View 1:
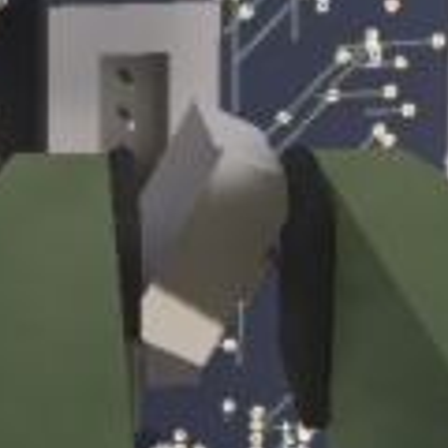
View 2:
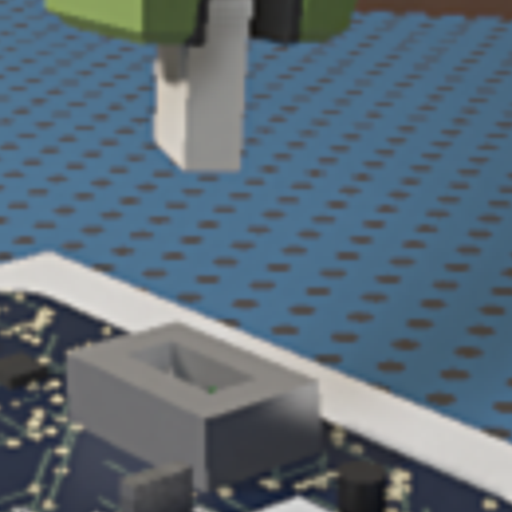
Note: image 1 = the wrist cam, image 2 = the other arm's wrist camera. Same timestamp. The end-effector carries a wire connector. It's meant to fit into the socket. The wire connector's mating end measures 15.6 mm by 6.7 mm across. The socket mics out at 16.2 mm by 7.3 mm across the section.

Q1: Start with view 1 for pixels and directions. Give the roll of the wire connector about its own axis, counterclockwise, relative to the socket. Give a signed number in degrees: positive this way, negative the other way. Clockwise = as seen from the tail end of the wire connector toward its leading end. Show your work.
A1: Across its leading end, its midline runs from [145, 260] to [226, 112]
Matched to the socket, that would run from [184, 267] to [186, 104]
So it's rolled about 27° clockwise
Answer: -27

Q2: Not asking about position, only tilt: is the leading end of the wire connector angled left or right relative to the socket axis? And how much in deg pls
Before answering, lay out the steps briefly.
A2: Leading end at [185, 187]
20 mm back along its center line: [213, 260]
If it were straight, that would be at [234, 258]
The difference has a component of 20.7 px left
At about 12.25 px/mm, that's 20.7 / 12.25 = 1.7 mm
Its tail end leans asin(1.7 / 20) = 5° that way, so its leading end points right
Answer: 5° right

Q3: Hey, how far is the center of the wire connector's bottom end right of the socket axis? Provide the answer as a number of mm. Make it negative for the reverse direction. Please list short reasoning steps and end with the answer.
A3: Leading end at [185, 187], socket at [134, 129]
Gap along the axis ≈ 26.7 mm
Pushed straight in, it lands at [134, 111]
Its miss has a component of 0.7 px right
Scale that way ≈ 9.61 px/mm
Offset = 0.7 / 9.61 = 0.1 mm
Answer: 0.1

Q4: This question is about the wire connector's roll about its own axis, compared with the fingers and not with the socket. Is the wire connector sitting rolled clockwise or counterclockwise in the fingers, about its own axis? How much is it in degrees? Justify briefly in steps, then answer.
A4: Across its leading end, its midline runs from [145, 260] to [226, 112]
Square in the fingers, that would run from [184, 267] to [186, 104]
So it's rolled about 27° clockwise
Answer: 27° clockwise

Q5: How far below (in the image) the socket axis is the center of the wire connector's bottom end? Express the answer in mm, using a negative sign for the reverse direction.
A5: -1.9

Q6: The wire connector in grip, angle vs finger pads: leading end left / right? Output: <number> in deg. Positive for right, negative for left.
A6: -3
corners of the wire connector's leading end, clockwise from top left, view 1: [193, 96], [259, 127], [178, 274], [112, 245]
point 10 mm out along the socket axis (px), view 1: [151, 156]
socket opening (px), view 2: [190, 366]
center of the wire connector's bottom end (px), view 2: [196, 156]
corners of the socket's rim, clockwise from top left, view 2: [125, 354], [171, 340], [257, 378], [210, 393]
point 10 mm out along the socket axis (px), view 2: [188, 287]
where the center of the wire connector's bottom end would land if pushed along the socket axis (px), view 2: [199, 370]
